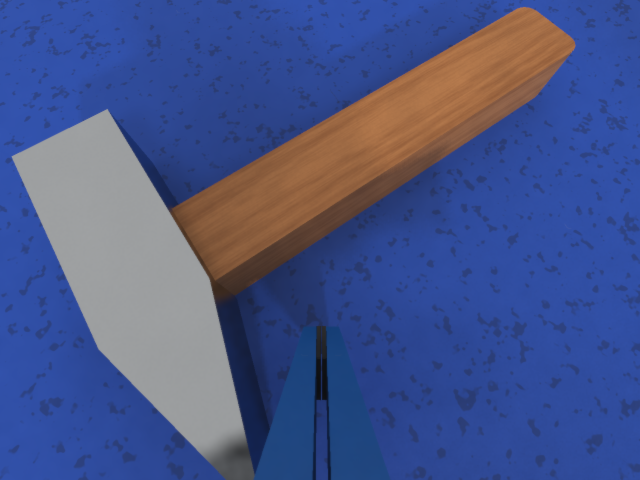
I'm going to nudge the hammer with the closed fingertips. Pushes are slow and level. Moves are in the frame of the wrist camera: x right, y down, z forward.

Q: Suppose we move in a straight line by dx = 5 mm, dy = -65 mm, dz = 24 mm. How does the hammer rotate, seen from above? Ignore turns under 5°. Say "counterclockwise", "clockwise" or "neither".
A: counterclockwise

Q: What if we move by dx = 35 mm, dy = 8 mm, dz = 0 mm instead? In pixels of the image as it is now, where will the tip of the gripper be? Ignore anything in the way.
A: [435, 370]
